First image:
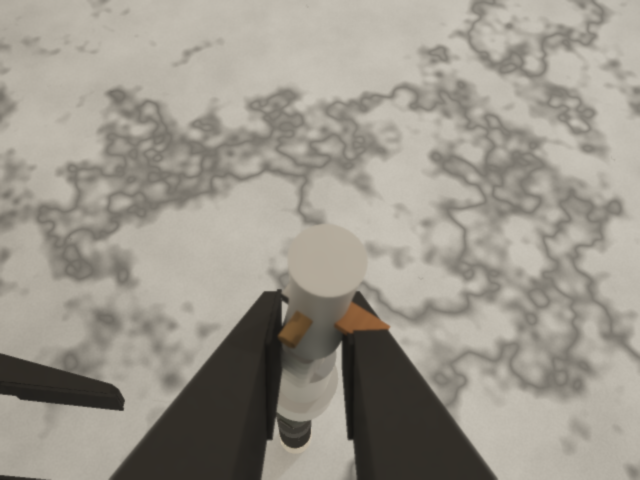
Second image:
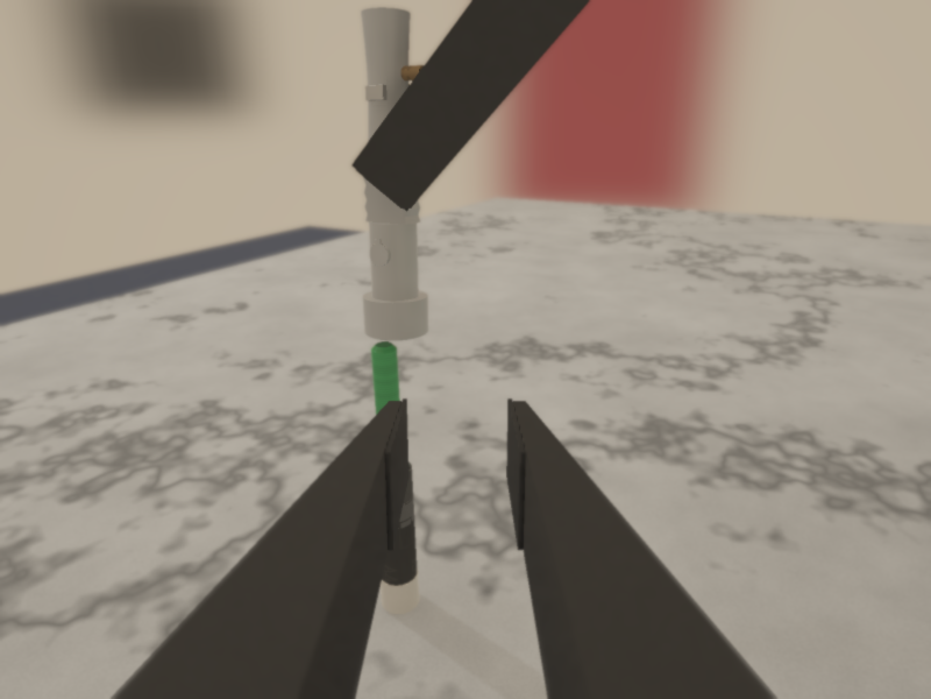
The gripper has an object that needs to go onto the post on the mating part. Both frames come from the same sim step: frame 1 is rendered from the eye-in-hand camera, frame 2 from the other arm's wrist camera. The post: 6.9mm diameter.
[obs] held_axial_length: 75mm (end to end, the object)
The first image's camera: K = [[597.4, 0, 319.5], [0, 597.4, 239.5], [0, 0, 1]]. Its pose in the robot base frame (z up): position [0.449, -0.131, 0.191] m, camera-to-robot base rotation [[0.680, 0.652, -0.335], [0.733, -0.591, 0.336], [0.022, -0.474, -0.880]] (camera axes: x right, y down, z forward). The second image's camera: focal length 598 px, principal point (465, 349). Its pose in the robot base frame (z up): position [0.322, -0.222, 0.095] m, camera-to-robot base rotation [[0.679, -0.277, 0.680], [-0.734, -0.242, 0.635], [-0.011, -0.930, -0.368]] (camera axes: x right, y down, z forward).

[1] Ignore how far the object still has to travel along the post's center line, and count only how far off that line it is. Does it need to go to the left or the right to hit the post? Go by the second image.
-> left
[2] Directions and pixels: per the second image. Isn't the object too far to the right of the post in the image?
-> Yes
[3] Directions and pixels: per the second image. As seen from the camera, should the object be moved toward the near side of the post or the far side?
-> near
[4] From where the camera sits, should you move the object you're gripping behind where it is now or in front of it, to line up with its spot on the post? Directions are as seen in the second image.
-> In front
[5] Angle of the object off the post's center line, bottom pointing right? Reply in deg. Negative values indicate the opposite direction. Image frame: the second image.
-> -1
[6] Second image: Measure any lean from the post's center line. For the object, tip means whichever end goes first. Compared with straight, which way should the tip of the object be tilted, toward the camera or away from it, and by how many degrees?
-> Away from the camera, 3°
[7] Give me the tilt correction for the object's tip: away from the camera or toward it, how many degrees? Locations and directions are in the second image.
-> Away from the camera, 3°
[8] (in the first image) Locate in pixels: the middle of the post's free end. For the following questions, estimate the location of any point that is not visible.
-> (291, 376)
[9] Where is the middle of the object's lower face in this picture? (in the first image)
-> (300, 387)
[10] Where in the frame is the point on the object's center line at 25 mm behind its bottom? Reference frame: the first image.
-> (306, 359)
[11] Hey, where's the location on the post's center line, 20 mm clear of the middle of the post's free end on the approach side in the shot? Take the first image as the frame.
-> (289, 352)
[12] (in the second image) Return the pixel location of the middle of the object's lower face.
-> (396, 331)
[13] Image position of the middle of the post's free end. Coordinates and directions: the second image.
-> (383, 344)
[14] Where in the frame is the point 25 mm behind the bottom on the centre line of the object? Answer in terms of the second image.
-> (393, 237)
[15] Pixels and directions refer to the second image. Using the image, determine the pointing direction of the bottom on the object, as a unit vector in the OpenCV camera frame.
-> [0.00, 0.95, 0.31]
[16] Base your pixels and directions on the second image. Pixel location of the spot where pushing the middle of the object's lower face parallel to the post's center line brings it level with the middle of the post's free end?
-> (397, 340)
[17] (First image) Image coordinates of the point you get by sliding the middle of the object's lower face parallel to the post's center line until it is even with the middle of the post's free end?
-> (300, 389)
